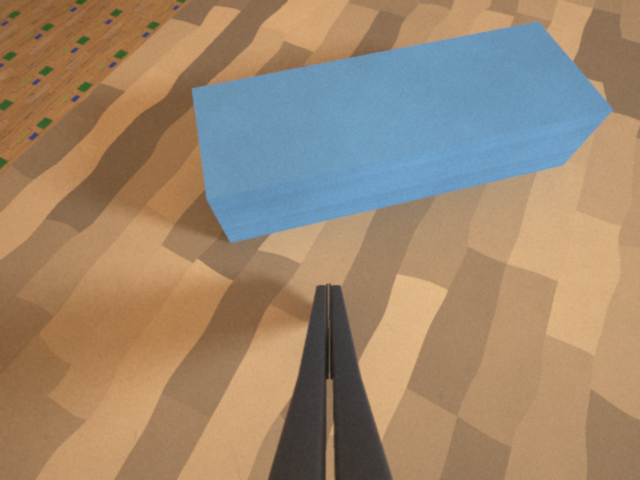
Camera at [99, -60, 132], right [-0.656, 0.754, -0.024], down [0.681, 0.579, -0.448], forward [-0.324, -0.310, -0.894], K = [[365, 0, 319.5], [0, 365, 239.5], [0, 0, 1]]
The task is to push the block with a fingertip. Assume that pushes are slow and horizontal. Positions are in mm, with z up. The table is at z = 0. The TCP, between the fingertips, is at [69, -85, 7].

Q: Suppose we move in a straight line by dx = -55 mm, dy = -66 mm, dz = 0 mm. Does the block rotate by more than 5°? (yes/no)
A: yes
